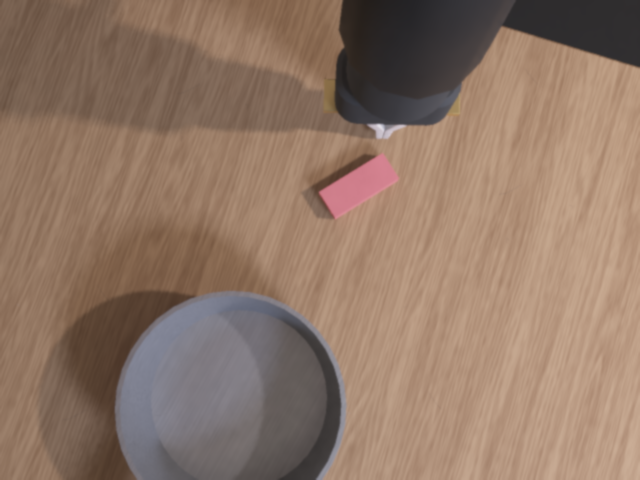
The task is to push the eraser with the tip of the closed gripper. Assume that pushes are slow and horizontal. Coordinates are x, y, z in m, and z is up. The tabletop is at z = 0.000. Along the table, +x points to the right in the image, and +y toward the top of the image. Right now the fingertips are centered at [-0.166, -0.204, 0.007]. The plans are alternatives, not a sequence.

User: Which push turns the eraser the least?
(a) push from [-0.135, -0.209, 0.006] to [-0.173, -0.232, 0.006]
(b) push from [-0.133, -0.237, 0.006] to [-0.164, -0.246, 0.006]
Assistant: (b)

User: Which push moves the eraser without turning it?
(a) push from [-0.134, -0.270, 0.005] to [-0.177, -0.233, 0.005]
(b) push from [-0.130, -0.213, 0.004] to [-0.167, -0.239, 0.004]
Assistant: (b)

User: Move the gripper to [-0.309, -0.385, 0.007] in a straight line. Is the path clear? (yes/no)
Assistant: no

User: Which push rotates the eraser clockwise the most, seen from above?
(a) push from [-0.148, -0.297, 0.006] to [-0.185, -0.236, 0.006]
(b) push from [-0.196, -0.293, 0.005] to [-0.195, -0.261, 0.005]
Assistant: (b)

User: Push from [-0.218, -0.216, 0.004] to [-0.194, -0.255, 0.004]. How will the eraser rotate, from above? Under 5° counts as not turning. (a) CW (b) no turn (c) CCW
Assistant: c

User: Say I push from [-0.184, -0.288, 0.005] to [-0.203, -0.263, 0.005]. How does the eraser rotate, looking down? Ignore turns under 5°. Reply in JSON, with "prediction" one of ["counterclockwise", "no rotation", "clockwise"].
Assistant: {"prediction": "clockwise"}

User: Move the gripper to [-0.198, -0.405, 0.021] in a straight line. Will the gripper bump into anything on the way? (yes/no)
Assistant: yes

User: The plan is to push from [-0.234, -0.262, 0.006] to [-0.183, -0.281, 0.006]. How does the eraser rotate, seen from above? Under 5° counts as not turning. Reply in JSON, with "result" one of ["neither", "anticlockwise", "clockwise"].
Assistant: {"result": "anticlockwise"}
